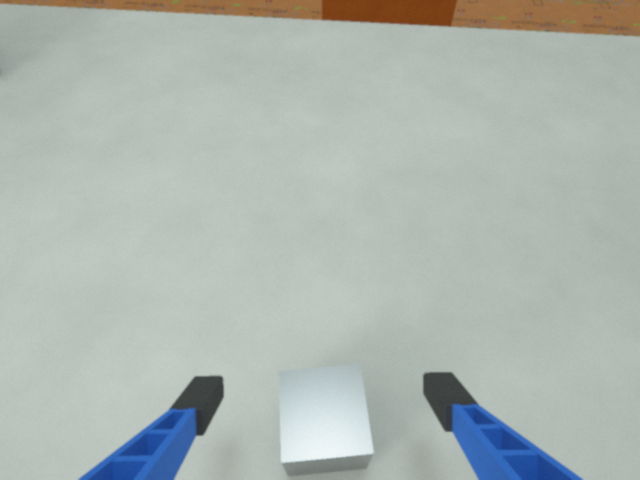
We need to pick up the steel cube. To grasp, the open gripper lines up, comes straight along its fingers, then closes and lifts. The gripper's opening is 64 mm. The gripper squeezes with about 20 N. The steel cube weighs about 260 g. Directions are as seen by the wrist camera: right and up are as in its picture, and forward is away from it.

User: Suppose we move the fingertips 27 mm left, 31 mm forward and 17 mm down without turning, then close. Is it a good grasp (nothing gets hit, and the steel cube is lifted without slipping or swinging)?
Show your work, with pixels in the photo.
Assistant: Open fingertips: [174, 403] and [336, 401]
Their height above the table: 22 mm
Way in: a finger hits the steel cube at [362, 430].
Answer: No.
